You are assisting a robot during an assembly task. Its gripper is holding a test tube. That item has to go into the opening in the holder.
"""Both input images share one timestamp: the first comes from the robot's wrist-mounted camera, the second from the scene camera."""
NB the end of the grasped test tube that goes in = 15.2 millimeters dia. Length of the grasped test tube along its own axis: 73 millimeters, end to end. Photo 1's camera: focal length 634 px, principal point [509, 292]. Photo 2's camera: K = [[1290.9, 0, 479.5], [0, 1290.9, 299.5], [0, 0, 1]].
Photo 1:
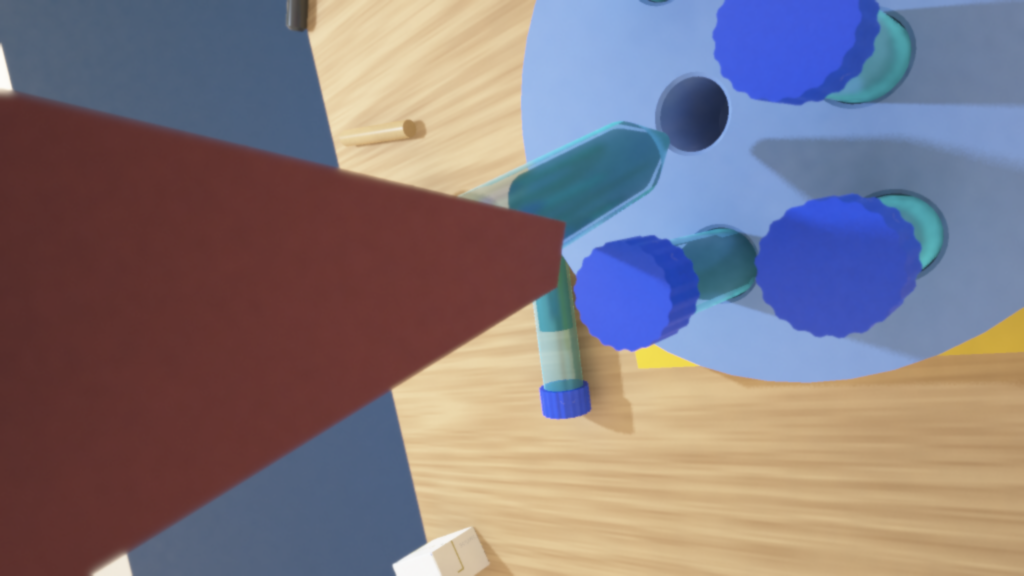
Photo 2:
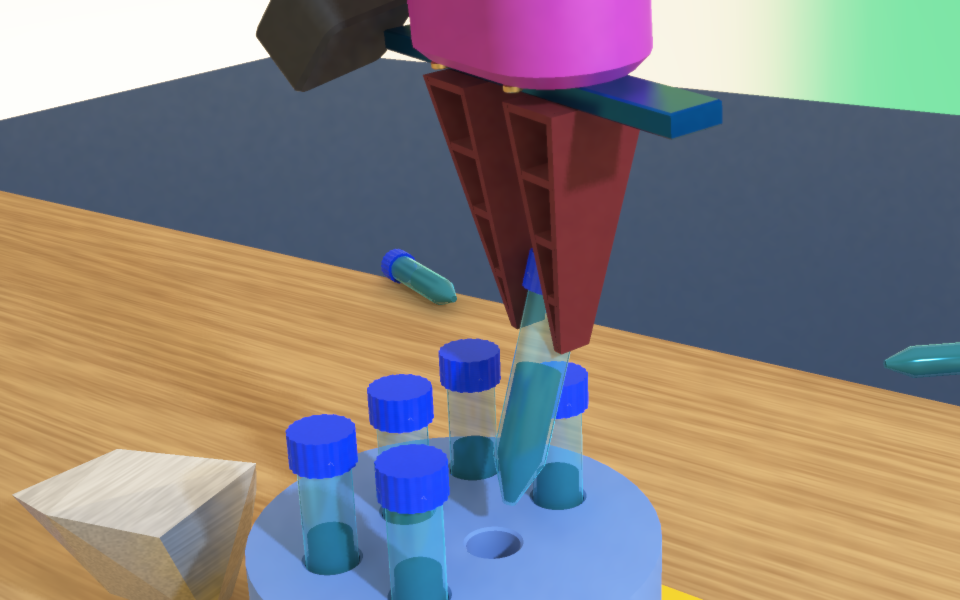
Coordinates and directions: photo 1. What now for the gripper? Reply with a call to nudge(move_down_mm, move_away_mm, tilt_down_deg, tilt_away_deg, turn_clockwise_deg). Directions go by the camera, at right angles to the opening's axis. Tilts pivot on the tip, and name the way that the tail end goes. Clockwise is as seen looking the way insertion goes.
nudge(-5.6, -0.5, -16, 0, 0)
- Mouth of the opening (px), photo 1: [691, 114]
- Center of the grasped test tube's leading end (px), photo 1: [661, 141]
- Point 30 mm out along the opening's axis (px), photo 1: [616, 108]
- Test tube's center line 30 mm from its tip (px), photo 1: [575, 189]
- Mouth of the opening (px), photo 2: [493, 542]
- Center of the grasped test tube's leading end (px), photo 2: [509, 503]
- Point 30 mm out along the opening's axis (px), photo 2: [489, 449]
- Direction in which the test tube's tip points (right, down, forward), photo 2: [-0.20, 0.96, 0.21]
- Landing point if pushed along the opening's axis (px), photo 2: [510, 536]
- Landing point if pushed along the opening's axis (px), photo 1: [686, 141]
